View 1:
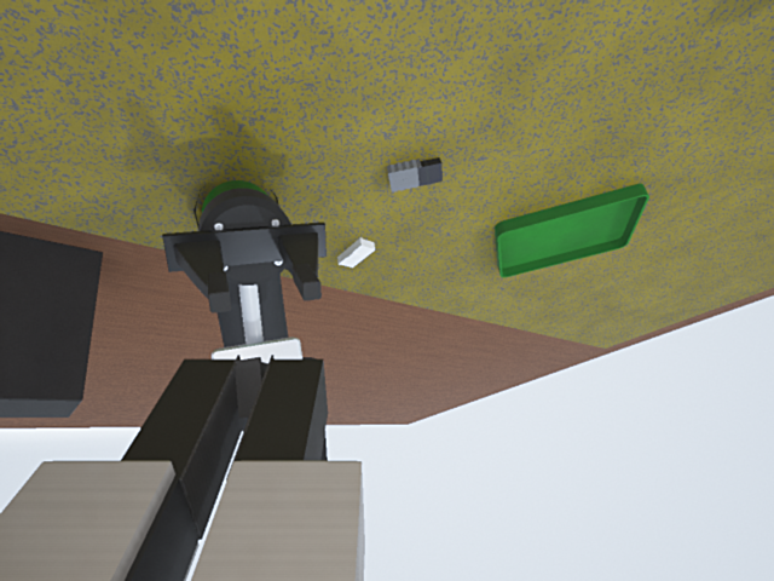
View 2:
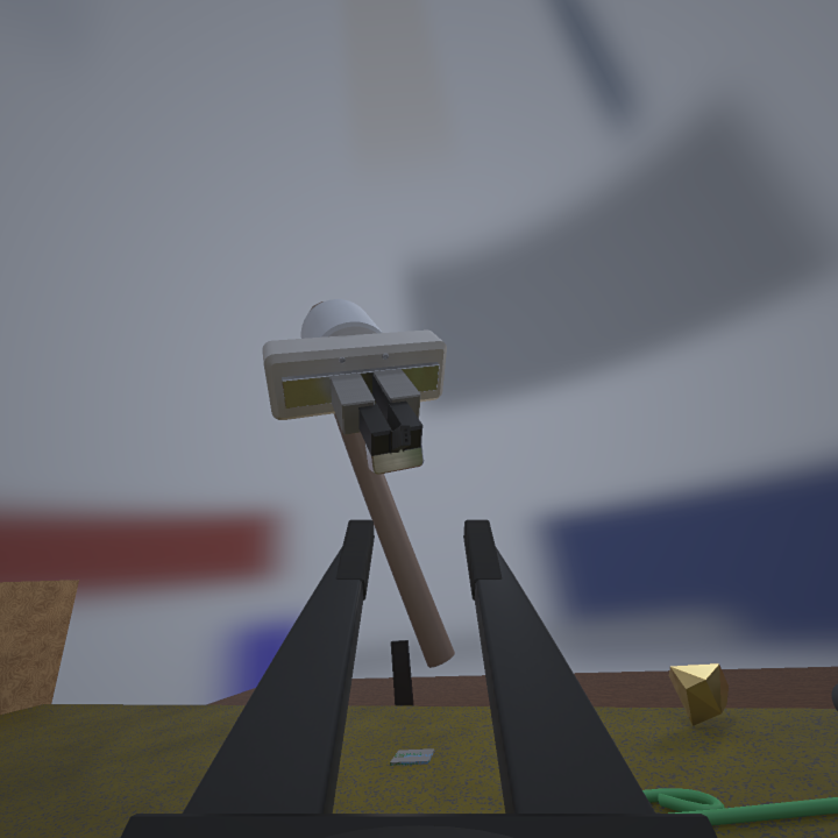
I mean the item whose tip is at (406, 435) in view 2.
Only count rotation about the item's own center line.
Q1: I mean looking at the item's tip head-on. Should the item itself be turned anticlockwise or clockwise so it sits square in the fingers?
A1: anticlockwise
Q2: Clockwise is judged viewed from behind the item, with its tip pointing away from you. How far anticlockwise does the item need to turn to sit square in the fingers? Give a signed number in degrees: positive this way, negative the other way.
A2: -9
